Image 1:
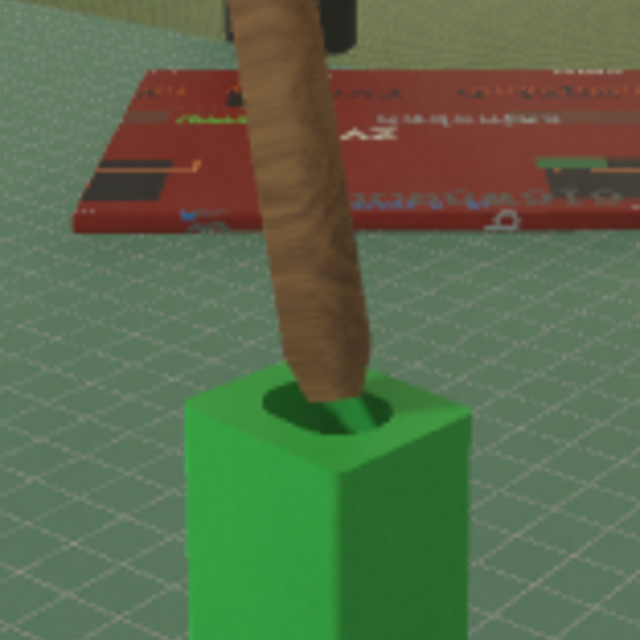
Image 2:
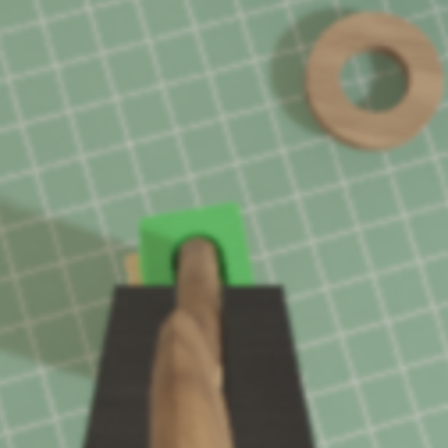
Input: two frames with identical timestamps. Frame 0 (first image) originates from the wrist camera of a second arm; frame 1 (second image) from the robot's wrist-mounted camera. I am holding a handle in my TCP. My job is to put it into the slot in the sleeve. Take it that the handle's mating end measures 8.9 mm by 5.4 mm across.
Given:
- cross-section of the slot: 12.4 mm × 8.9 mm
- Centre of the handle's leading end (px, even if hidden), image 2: (198, 262)
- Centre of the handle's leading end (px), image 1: (335, 398)
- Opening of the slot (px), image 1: (327, 406)
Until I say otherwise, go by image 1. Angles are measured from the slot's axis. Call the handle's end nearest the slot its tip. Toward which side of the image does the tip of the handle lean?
Right
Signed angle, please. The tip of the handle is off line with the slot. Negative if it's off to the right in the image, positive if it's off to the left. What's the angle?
-9°
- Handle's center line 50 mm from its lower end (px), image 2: (198, 327)
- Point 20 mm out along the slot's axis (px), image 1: (326, 184)
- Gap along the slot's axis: 0.11 cm
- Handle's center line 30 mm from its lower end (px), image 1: (280, 53)
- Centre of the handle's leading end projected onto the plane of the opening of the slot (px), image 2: (198, 263)
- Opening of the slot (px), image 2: (199, 269)
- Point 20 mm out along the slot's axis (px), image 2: (206, 243)
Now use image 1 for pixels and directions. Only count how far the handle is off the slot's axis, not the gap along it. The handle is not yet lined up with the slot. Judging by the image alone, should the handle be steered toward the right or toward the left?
Toward the left
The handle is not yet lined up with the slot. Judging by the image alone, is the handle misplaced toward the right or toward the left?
Toward the right
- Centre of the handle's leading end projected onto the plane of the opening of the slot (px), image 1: (335, 409)
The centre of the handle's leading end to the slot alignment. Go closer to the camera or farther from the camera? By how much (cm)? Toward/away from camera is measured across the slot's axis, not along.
Farther, 0.08 cm
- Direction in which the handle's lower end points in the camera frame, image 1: [0.17, 0.98, -0.08]
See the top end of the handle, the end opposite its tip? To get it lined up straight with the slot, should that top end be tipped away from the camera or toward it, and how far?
Toward the camera, 19 degrees.
